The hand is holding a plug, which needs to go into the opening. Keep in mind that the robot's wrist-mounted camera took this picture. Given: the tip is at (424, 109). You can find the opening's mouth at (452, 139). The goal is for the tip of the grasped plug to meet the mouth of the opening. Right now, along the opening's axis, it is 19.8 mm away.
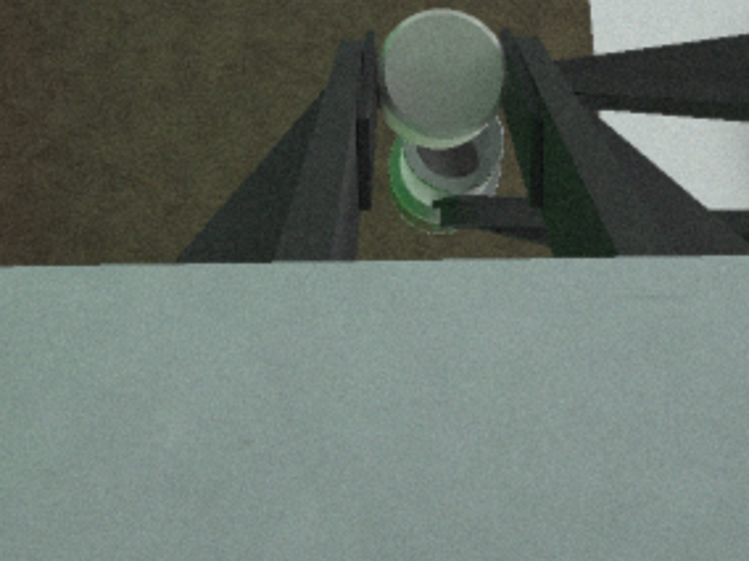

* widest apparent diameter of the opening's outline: 76 px
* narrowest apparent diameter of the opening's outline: 74 px
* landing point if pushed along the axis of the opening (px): (421, 128)
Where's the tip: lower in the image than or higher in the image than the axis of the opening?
higher
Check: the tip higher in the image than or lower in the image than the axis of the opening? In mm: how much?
higher, 2.1 mm
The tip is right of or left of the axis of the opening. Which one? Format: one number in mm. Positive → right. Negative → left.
-5.8
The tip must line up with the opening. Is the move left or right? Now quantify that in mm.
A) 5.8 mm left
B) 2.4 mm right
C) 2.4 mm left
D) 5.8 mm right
D
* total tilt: 4 degrees
